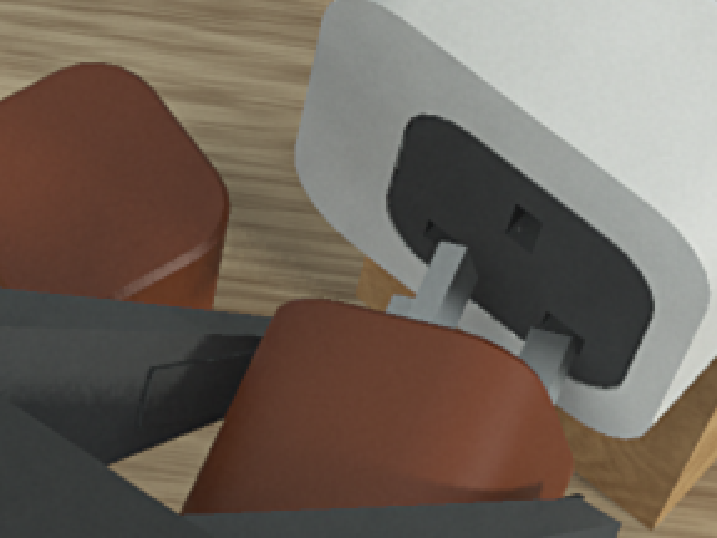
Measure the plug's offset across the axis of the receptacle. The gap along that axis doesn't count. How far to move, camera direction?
5.2 mm toward the camera.

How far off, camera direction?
5.2 mm too far from the camera.

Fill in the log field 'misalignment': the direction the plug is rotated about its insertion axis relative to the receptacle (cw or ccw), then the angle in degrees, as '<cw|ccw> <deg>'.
ccw 20.5

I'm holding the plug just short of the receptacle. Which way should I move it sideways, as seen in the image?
Right.

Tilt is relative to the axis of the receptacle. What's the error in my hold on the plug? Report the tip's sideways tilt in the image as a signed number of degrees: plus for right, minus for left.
-18.1°

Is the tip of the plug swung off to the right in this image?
No.
